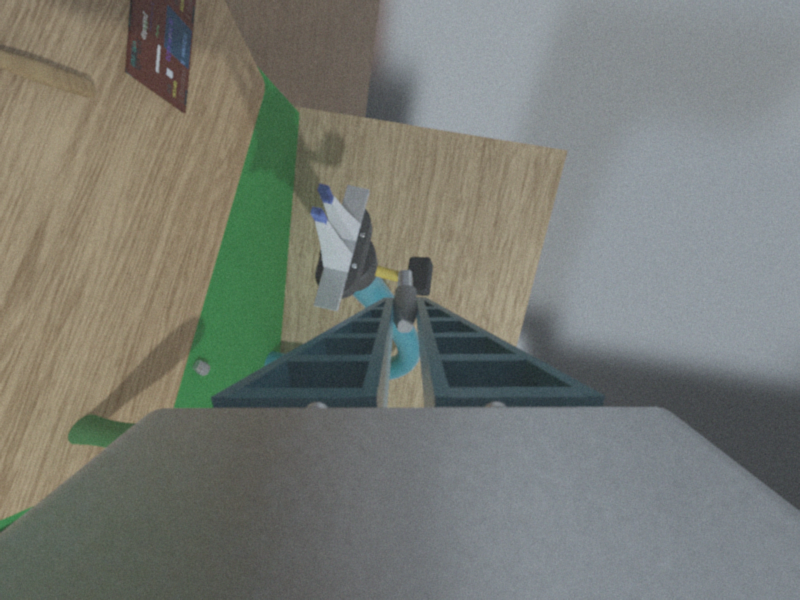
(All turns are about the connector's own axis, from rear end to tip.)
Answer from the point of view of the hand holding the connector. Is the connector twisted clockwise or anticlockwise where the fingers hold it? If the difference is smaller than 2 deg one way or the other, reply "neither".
Clockwise
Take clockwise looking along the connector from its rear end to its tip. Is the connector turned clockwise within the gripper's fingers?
Yes
